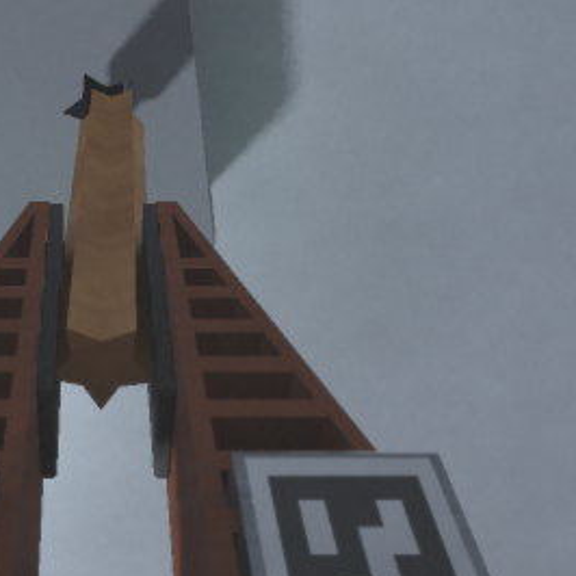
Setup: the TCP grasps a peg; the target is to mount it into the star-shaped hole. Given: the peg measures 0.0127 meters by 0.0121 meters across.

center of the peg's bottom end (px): (111, 113)
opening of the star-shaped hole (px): (102, 107)
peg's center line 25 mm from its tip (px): (109, 175)
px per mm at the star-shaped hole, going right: 4.9
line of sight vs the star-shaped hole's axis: 22°
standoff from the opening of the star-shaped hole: 3.8 mm
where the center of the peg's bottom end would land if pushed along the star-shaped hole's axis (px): (111, 106)
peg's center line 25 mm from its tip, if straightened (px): (114, 169)

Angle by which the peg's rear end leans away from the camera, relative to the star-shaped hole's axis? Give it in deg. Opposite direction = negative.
+2

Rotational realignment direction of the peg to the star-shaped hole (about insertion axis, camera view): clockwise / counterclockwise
clockwise

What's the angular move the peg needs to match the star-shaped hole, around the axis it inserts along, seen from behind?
10 degrees clockwise

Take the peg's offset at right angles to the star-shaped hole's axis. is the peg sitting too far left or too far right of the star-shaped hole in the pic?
too far right

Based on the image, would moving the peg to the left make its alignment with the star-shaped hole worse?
No

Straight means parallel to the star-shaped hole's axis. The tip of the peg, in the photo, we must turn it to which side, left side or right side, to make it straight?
left

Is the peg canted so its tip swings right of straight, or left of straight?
Right
